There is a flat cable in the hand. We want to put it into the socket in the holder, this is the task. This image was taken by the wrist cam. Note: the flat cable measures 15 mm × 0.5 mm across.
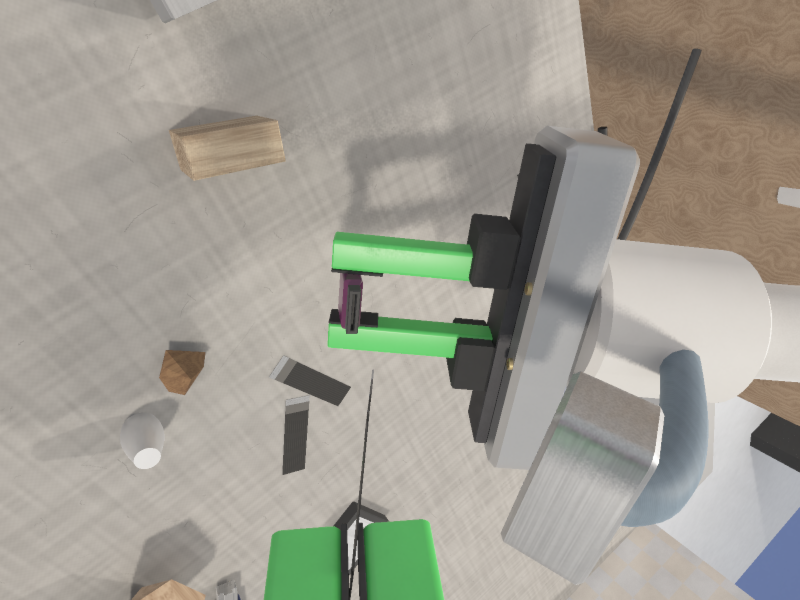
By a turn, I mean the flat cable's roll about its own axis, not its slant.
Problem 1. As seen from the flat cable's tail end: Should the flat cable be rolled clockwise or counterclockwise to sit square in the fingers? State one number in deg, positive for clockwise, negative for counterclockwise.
-6

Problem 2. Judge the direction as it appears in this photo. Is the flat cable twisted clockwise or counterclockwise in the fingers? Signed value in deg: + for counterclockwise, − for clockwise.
-6

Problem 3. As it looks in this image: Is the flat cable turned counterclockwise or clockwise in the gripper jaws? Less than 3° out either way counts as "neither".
Clockwise
